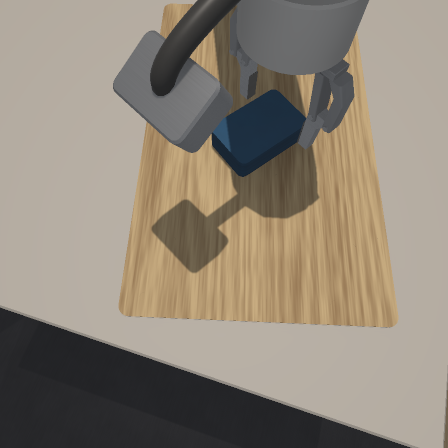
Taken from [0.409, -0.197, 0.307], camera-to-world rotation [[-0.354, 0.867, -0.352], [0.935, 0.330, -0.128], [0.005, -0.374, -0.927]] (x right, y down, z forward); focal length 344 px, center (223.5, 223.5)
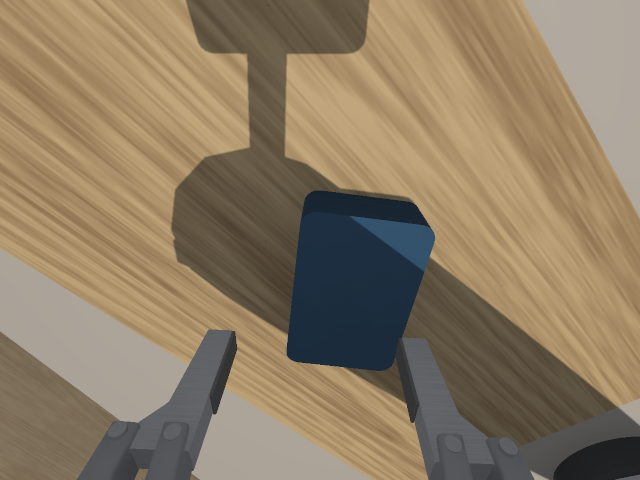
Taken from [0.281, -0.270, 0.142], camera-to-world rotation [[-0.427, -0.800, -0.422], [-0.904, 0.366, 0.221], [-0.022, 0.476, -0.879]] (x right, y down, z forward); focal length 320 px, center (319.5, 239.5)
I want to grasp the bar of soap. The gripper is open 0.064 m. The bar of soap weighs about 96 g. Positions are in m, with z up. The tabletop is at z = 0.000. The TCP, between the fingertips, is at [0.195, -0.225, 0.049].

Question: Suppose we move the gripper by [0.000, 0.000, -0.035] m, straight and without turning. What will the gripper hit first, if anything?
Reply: The bar of soap
